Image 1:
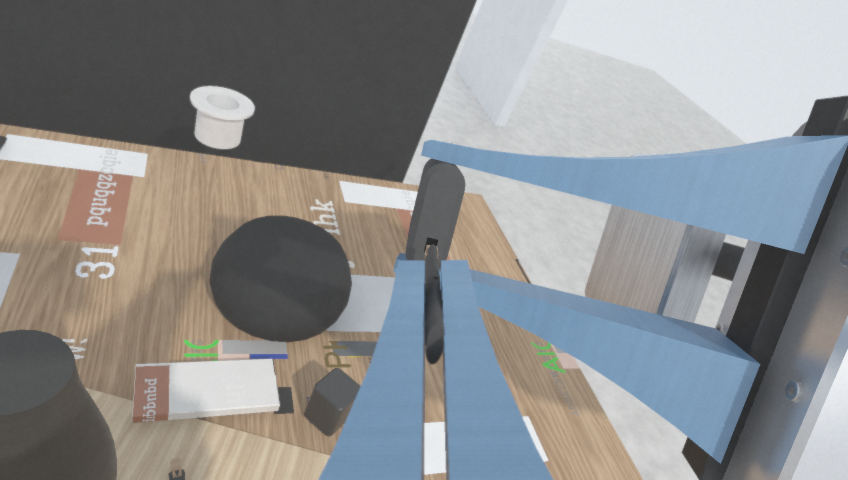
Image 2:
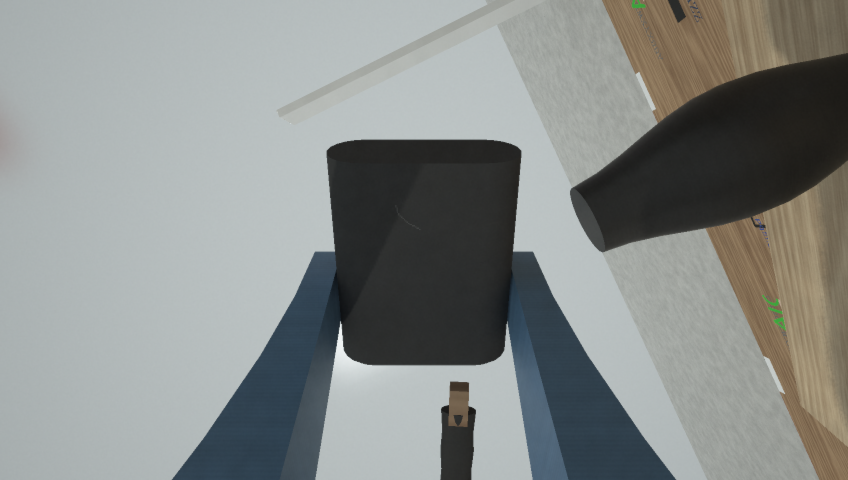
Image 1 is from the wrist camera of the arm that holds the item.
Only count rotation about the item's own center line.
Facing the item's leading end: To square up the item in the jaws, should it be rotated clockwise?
Yes

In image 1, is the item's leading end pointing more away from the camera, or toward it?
Away
